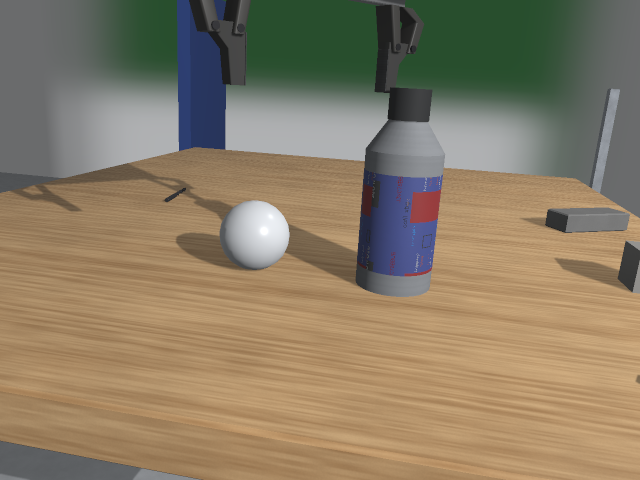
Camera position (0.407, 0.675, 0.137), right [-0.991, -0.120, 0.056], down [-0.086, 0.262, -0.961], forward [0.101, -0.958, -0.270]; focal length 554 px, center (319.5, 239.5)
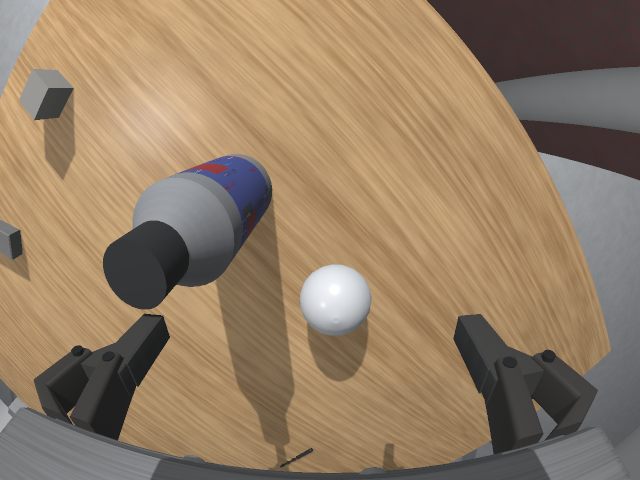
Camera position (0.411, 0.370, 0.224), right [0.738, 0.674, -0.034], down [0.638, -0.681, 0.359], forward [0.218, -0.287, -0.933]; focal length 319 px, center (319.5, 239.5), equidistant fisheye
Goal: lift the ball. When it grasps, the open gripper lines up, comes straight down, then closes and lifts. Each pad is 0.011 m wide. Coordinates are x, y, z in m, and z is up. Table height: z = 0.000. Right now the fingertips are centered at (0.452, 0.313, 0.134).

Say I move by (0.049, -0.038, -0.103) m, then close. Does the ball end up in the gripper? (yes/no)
yes

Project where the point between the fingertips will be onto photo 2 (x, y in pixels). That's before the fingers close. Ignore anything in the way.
(332, 313)

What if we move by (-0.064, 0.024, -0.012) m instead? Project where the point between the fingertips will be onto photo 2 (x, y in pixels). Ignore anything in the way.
(211, 153)

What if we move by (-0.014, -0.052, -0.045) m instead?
(228, 319)
